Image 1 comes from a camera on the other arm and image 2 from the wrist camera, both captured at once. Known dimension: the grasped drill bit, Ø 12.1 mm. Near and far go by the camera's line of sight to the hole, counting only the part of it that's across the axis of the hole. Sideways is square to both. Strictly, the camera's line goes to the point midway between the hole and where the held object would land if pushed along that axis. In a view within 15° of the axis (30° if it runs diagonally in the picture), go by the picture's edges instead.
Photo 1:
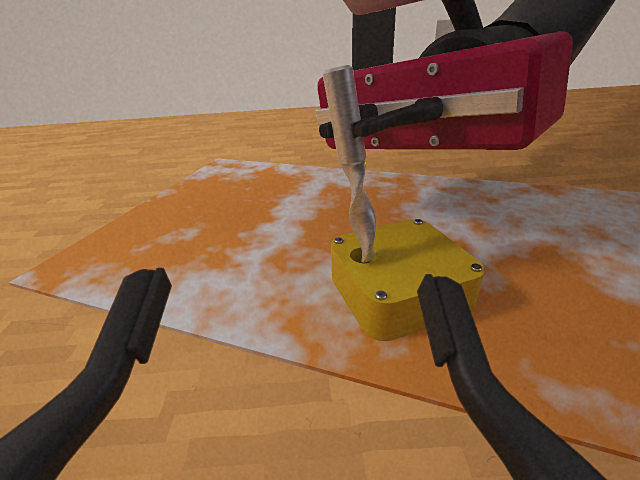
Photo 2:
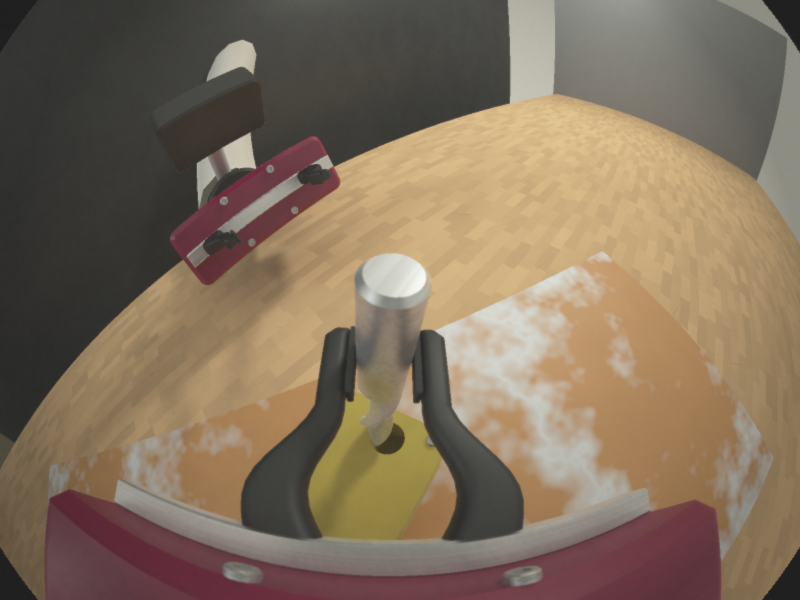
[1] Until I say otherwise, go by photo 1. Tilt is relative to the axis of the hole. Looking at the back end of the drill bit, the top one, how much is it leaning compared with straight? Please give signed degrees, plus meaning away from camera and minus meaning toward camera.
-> +8°
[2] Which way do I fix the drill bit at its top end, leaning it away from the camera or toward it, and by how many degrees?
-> Toward the camera, 8°
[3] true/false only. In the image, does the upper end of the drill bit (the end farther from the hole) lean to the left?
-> true
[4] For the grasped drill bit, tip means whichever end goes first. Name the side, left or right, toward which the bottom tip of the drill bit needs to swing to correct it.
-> left
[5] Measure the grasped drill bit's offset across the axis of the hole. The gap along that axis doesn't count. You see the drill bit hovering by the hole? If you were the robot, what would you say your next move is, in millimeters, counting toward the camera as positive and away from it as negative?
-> -4.3 mm
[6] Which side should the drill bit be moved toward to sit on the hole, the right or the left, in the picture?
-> left
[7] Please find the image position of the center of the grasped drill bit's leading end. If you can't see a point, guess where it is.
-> [368, 256]
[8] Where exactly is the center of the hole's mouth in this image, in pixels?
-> [363, 255]
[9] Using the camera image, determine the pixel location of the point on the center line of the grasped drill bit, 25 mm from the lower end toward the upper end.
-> [360, 208]
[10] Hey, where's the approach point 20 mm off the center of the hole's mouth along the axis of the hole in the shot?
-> [364, 220]
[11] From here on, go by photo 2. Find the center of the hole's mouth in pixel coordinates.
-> [387, 438]
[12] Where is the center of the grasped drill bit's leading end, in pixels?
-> [375, 431]
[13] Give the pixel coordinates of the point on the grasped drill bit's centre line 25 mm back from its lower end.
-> [377, 410]
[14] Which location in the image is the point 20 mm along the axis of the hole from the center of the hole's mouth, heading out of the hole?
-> [378, 423]
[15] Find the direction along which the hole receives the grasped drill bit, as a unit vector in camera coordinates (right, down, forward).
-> [0.12, 0.66, 0.74]
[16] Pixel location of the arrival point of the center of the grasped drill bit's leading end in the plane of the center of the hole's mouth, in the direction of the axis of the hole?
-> [376, 433]
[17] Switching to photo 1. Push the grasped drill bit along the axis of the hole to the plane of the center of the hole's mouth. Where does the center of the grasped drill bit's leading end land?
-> [368, 260]
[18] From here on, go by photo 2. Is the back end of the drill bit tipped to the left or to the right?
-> right
